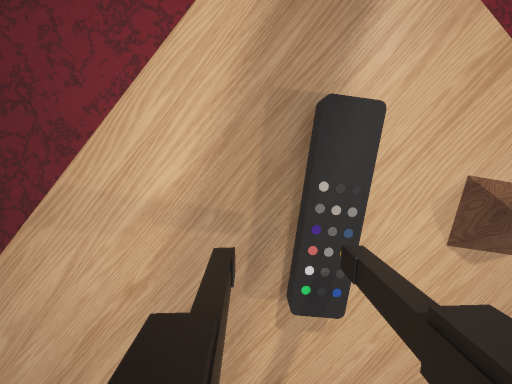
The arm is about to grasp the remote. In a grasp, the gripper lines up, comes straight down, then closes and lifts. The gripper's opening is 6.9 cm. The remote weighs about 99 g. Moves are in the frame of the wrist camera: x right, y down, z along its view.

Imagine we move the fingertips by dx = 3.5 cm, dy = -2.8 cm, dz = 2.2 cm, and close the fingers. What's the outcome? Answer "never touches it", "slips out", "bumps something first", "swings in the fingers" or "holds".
holds
